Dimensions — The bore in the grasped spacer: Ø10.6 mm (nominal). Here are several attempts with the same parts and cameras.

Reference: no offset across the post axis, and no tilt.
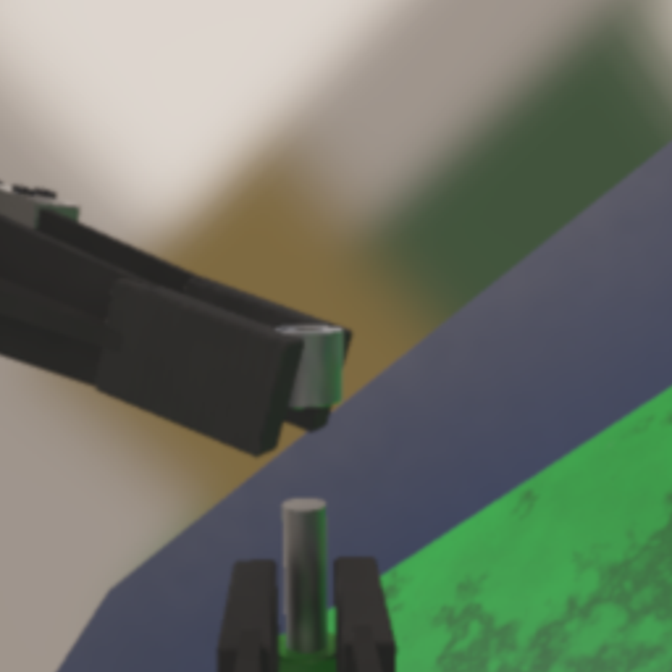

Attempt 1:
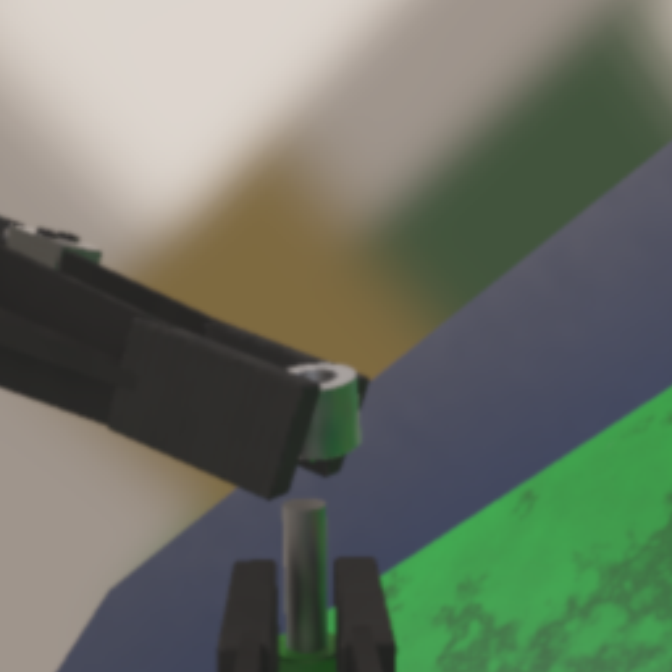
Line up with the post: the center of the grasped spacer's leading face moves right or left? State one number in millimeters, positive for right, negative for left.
-3.9
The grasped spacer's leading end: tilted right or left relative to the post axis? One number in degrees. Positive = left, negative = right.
-5
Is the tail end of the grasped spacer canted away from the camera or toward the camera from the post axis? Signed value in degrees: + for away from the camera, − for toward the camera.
-10
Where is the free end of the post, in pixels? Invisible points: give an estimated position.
(304, 504)
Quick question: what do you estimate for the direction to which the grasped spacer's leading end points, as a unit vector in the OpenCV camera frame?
[0.07, 0.91, 0.42]
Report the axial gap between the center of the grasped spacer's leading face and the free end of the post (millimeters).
14.2 mm

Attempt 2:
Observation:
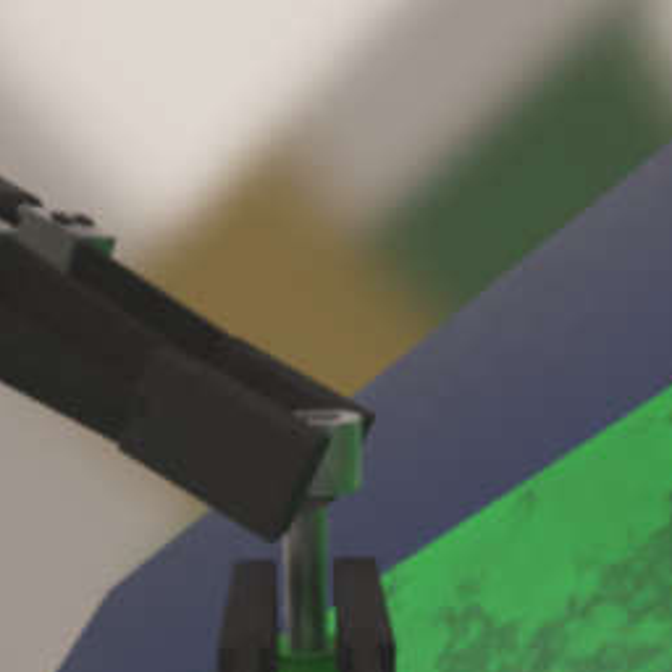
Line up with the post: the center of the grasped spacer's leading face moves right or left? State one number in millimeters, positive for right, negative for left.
-3.7
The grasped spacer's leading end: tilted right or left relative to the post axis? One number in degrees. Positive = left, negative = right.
0
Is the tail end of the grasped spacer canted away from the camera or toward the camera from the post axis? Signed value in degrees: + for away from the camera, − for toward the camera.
0
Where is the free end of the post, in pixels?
(304, 504)
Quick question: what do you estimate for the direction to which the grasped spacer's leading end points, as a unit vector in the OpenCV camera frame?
[0.00, 0.97, 0.24]
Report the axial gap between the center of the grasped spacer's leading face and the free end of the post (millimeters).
4.8 mm

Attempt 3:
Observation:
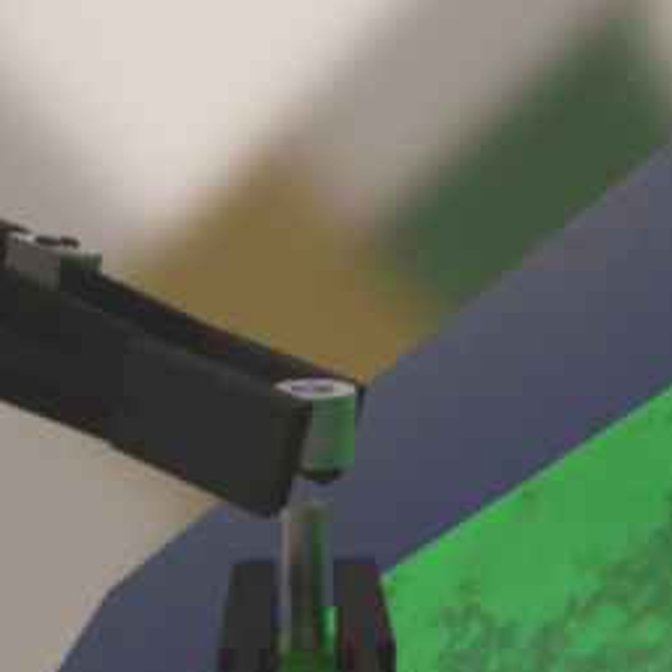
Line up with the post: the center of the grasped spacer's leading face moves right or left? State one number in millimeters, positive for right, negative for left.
-2.3
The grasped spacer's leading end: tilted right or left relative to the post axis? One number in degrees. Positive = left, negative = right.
1
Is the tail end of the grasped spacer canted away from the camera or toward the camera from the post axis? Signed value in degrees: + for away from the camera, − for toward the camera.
-4
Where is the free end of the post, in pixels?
(304, 504)
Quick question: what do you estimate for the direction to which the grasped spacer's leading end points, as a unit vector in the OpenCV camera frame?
[-0.01, 0.95, 0.30]
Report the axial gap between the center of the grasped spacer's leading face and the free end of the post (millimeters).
11.3 mm

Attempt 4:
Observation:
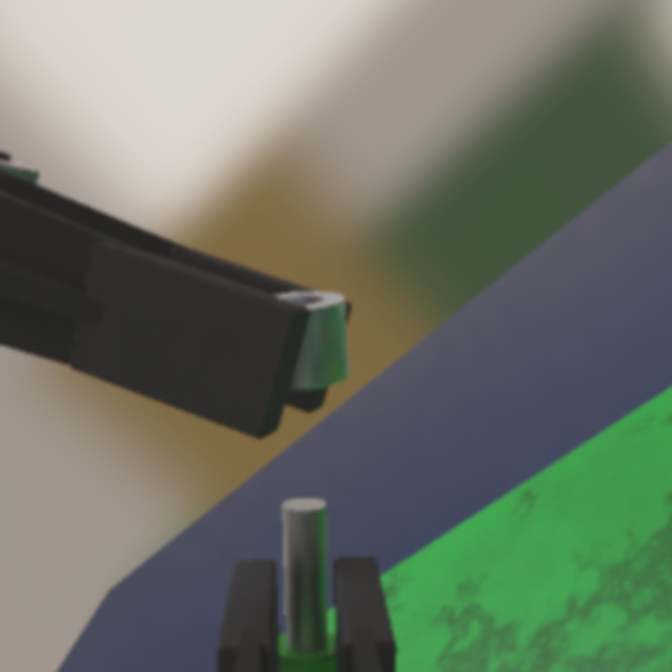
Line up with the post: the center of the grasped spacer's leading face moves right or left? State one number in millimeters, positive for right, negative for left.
-0.8
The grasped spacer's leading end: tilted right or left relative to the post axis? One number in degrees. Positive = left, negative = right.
-4
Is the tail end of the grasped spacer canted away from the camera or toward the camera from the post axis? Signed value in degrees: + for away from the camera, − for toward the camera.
-9
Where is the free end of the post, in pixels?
(304, 504)
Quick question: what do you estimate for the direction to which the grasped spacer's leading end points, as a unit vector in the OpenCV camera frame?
[0.06, 0.92, 0.39]
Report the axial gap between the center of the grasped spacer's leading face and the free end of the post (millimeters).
30.3 mm

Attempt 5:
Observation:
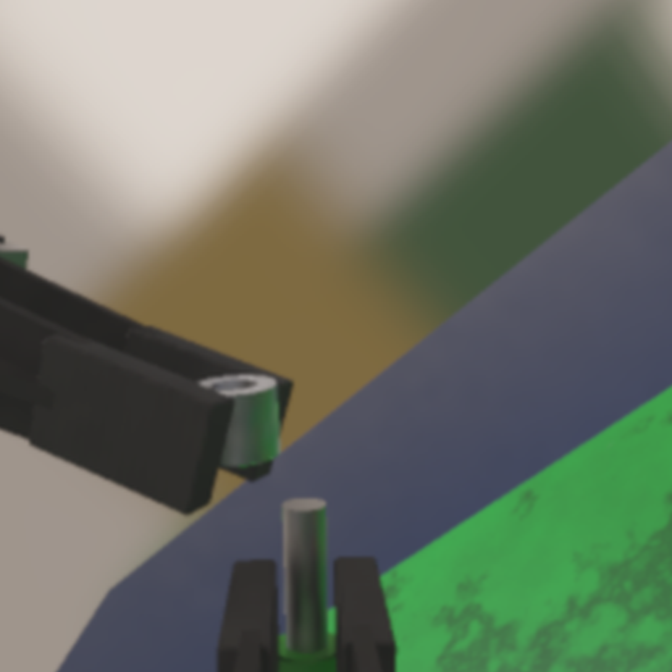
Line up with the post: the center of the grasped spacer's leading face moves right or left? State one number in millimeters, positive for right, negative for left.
13.9
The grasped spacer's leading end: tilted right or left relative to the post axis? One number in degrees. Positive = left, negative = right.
-2
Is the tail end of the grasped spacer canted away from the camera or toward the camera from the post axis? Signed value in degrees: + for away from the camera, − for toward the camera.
-5
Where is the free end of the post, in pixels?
(304, 504)
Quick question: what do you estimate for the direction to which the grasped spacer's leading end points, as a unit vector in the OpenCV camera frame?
[0.03, 0.94, 0.33]
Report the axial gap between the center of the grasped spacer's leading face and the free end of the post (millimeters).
12.2 mm

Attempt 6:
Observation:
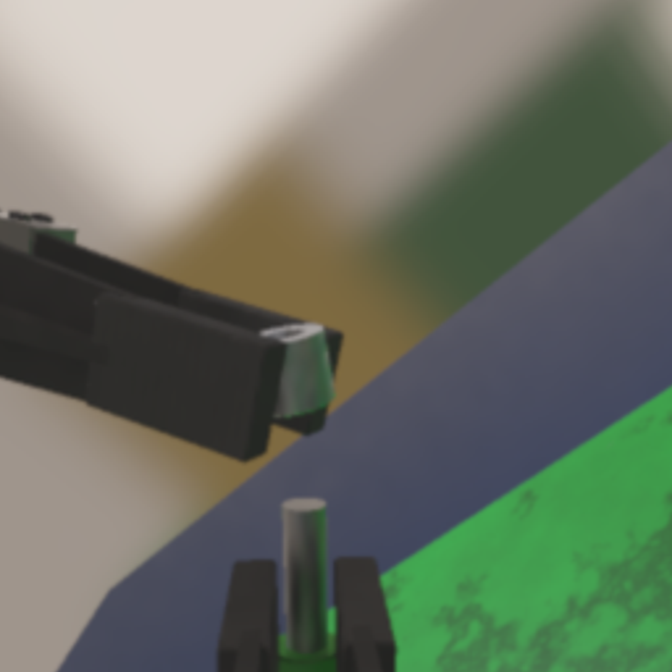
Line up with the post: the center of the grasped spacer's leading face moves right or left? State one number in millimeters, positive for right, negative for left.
1.4
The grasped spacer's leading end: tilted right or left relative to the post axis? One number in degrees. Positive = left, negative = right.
-10
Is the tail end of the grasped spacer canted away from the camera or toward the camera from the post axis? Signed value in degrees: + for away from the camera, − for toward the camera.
-6
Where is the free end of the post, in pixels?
(304, 504)
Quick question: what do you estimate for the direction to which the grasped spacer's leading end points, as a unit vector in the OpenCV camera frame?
[0.17, 0.92, 0.35]
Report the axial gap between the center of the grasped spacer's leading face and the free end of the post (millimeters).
22.8 mm
